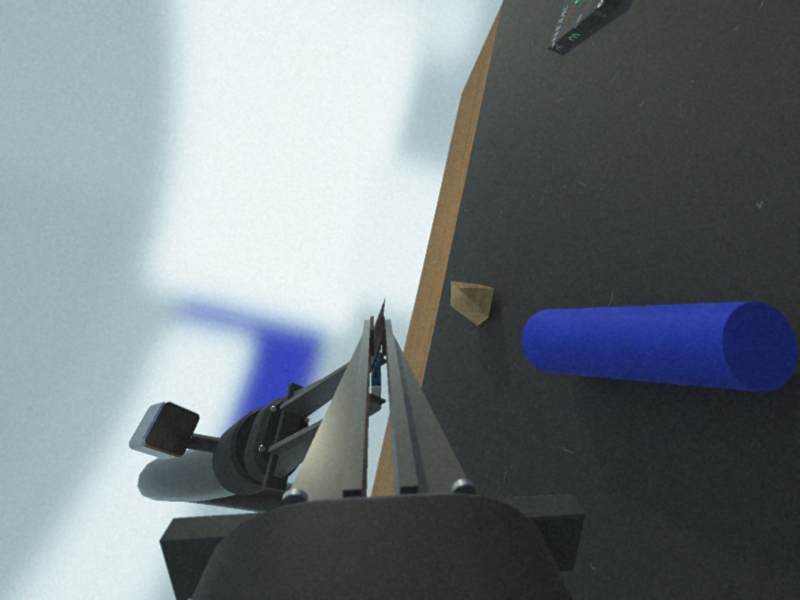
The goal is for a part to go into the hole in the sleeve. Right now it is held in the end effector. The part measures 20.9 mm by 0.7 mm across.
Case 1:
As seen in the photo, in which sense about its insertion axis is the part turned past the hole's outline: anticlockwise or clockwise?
clockwise
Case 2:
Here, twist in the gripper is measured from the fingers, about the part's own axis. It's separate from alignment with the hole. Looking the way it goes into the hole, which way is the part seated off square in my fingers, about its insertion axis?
Clockwise
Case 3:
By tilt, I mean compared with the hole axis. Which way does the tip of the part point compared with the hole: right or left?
Left
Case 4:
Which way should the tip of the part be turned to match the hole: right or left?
Right
